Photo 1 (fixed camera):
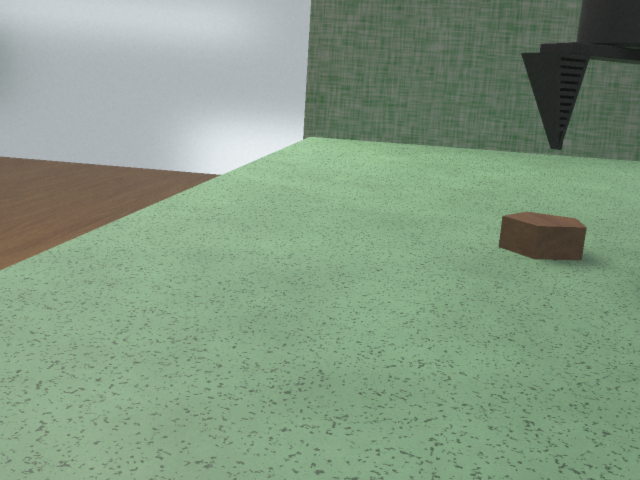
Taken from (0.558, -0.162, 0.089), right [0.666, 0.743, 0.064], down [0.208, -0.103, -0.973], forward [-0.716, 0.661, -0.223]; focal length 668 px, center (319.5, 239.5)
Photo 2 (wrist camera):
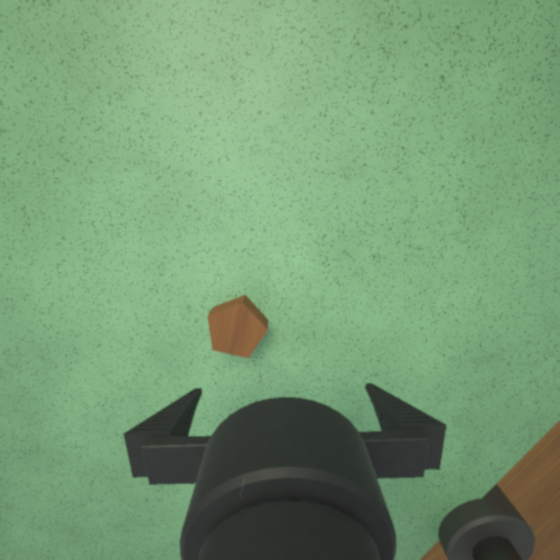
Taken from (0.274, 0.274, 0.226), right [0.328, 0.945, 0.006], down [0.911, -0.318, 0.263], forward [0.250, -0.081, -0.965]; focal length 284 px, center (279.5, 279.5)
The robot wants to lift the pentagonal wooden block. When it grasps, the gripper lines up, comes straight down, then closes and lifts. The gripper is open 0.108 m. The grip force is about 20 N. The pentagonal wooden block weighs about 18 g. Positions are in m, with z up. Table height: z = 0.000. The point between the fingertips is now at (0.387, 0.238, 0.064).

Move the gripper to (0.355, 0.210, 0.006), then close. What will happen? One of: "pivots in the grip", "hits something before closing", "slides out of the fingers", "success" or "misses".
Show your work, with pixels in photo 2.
Open fingertips: (173, 325) and (302, 321)
Their height above the table: 0.006 m
Way in: clear.
The fingers overlap it by 0.013 m from their tips.
Width at the pads: 0.045 m
Once gripped, the pads press on it head-on.
Weight: about 18 g
Center of mass: (237, 326), 0.002 m horizontally from the middle of where it's gripped
The pads can hold that.
Answer: success

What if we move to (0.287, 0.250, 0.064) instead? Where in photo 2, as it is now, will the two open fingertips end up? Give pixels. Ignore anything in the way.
(152, 242) and (341, 237)

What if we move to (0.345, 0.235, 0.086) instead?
(156, 355) and (352, 349)

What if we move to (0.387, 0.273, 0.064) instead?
(252, 374) and (417, 370)
